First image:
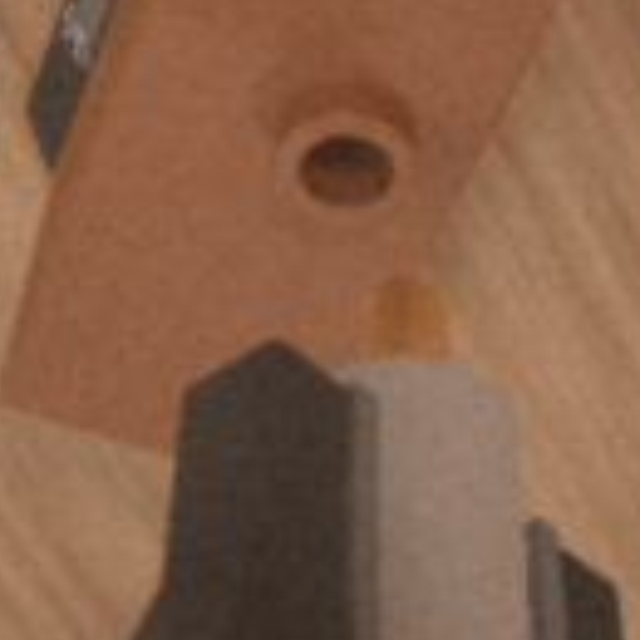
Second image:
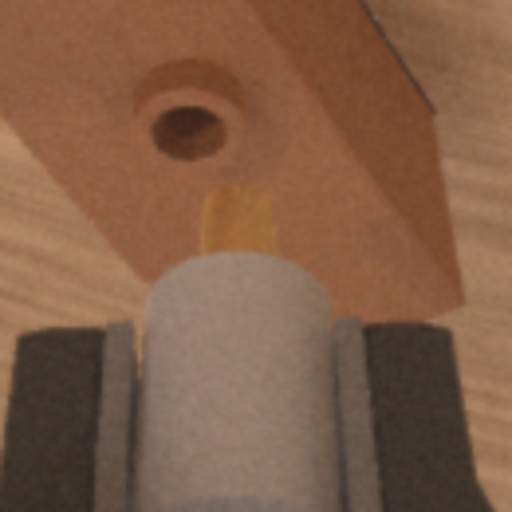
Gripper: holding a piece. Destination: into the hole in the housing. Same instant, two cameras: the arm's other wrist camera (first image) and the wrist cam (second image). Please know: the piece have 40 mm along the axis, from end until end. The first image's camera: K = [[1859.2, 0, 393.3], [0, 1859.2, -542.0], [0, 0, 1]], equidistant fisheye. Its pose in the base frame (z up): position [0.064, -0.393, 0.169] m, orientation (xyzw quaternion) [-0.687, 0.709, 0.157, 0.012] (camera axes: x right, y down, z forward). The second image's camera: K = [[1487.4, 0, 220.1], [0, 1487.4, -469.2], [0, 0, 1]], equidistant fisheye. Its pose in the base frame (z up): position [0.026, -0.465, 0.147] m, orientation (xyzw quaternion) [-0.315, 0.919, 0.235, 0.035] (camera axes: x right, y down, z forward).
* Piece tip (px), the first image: [407, 305]
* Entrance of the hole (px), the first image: [346, 173]
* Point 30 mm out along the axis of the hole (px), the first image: [333, 440]
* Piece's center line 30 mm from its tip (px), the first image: [400, 611]
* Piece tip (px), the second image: [238, 207]
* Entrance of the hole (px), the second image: [189, 134]
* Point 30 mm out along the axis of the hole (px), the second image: [182, 350]
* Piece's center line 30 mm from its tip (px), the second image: [236, 456]
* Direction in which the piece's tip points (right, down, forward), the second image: [0.01, -0.32, 0.95]
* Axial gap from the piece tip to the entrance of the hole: 13.6 mm
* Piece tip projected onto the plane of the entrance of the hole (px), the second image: [237, 117]
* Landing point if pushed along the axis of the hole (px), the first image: [408, 194]
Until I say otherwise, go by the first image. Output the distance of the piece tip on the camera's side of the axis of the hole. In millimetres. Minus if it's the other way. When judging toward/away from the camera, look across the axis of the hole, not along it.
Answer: -2.1
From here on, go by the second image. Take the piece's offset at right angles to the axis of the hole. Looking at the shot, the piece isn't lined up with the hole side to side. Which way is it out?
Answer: Right
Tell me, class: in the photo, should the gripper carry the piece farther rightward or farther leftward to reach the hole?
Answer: It should carry it farther leftward.
